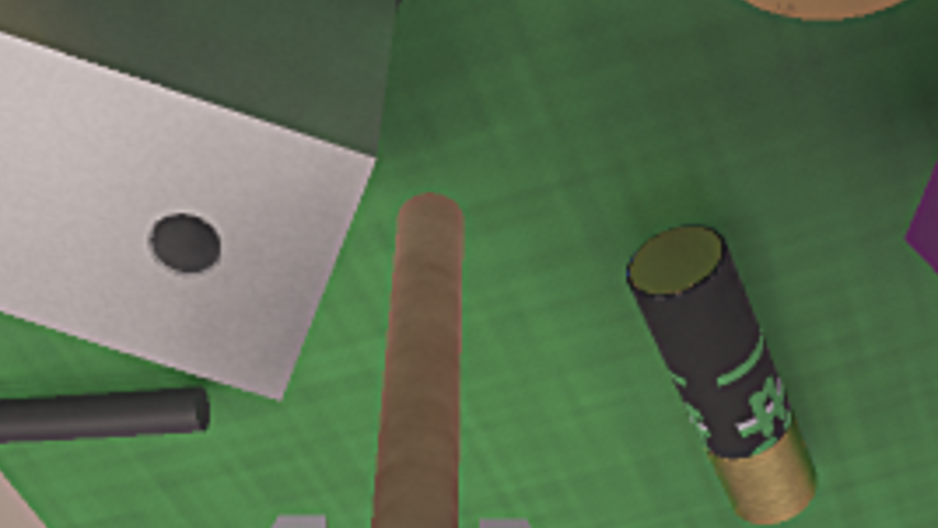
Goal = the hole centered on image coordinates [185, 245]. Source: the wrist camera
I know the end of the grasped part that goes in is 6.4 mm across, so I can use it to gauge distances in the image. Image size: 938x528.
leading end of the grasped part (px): x=430, y=220
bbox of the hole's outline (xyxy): [150, 215, 219, 275]
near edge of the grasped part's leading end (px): x=437, y=193
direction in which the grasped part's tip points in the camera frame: [-0.04, -0.49, 0.87]
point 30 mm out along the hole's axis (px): x=124, y=446
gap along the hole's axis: 1.2 mm
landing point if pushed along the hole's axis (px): x=431, y=214
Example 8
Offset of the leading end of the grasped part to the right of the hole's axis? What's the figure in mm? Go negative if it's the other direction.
23.3
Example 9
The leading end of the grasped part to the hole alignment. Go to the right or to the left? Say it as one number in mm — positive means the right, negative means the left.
-23.3
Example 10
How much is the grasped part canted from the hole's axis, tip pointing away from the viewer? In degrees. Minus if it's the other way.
0
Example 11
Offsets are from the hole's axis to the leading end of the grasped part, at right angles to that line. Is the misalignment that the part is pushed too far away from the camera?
No
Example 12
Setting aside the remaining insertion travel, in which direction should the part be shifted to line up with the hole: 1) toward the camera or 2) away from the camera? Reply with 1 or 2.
2
